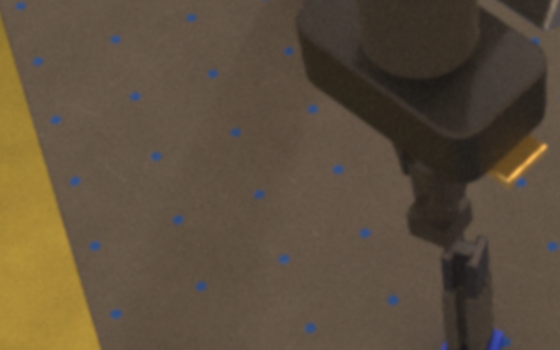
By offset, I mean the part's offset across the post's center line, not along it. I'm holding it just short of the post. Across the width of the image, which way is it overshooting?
To the left.

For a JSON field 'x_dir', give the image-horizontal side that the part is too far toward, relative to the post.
left

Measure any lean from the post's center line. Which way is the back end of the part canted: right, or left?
It's canted left.

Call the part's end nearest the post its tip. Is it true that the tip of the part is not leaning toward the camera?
No

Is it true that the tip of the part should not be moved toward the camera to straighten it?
Yes

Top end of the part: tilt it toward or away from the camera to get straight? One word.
toward

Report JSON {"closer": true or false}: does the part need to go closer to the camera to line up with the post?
{"closer": true}

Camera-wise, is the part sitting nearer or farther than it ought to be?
farther

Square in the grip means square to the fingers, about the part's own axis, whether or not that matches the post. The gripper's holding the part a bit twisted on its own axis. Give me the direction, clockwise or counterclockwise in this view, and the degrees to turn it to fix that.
Clockwise, 10.3°

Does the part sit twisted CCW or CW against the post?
It sits twisted 12.2° CW.

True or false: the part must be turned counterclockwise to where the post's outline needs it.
True

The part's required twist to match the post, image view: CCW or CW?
CCW
